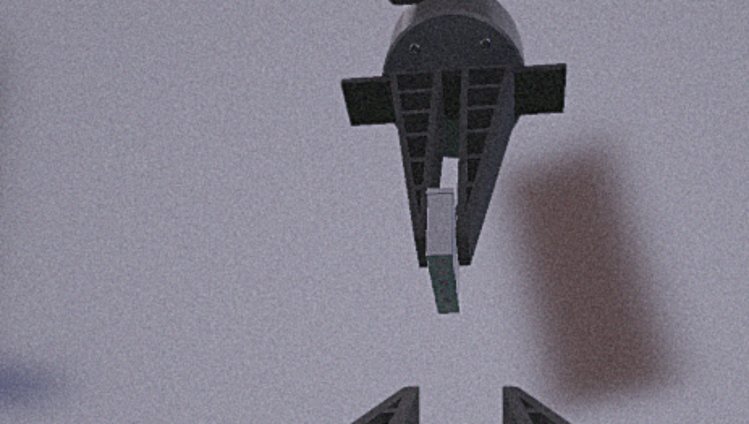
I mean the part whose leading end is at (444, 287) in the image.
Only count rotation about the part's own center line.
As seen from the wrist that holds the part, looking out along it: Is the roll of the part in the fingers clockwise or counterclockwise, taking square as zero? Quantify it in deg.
Counterclockwise, 1 degree
